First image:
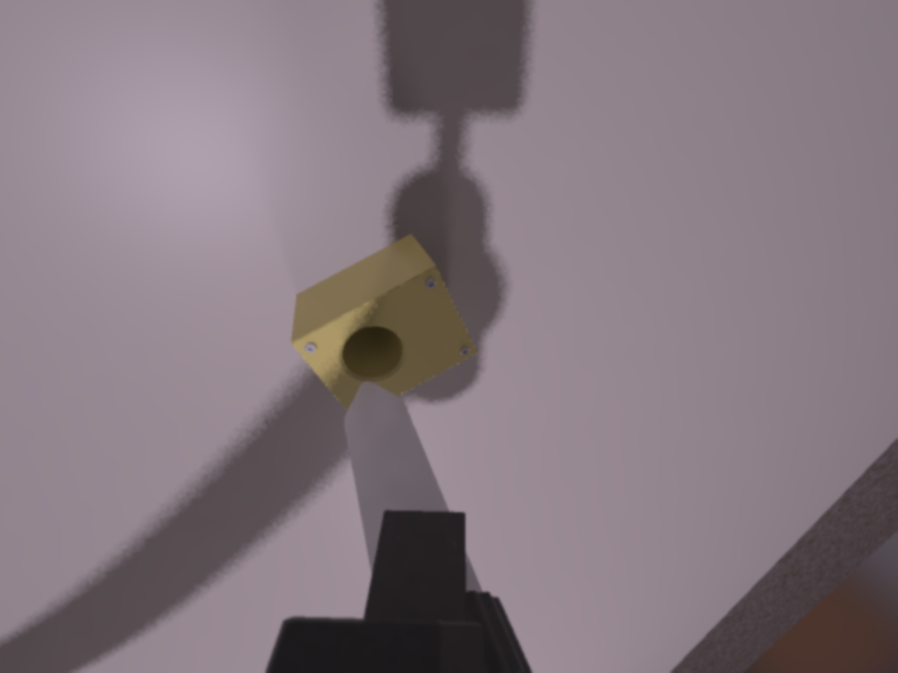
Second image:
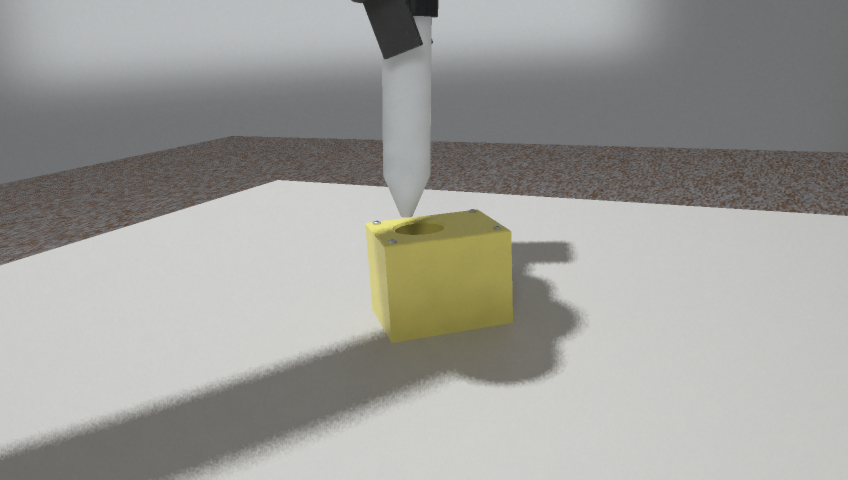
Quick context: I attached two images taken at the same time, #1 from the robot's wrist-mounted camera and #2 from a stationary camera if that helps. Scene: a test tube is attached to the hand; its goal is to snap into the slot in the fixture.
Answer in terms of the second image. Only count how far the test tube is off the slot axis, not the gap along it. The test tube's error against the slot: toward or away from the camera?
Toward
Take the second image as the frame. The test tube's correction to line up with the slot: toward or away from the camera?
Away
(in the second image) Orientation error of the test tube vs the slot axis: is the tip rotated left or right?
Left
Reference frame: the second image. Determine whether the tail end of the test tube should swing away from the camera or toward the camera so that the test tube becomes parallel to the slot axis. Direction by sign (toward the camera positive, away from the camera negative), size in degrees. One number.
1
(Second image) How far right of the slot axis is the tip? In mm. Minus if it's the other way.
-6.5
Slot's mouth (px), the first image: [373, 354]
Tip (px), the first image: [367, 387]
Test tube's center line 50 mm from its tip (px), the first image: [392, 472]
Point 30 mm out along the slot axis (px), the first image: [383, 395]
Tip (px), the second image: [406, 216]
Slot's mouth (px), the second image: [419, 227]
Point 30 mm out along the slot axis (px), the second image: [416, 172]
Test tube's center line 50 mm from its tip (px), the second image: [406, 119]
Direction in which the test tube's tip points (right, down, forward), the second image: [-0.01, 0.96, 0.27]
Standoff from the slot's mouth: 9.0 mm
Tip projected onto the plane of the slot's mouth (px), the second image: [407, 232]
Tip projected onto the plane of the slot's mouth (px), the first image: [365, 375]
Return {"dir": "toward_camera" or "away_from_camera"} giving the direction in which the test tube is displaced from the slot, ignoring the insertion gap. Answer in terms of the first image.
{"dir": "away_from_camera"}
